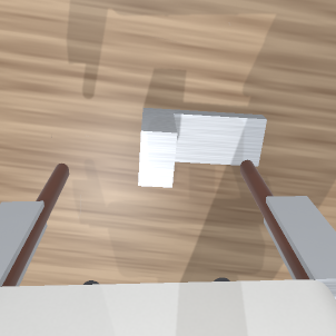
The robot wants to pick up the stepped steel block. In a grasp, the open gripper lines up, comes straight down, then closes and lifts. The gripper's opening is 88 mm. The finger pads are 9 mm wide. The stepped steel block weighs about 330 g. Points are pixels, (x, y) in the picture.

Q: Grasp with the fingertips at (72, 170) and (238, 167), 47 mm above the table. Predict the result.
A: The fingers miss it, and close on air.
